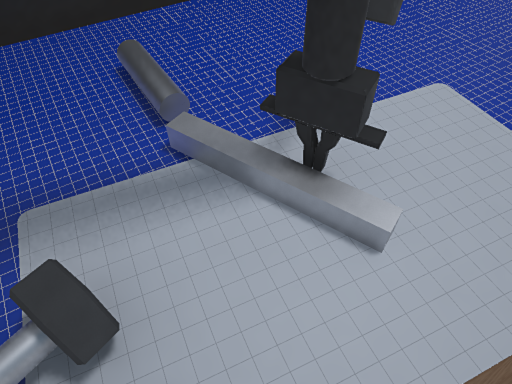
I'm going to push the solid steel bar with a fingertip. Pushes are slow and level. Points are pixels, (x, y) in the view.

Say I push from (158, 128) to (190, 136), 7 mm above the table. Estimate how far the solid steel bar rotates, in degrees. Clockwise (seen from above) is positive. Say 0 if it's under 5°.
0
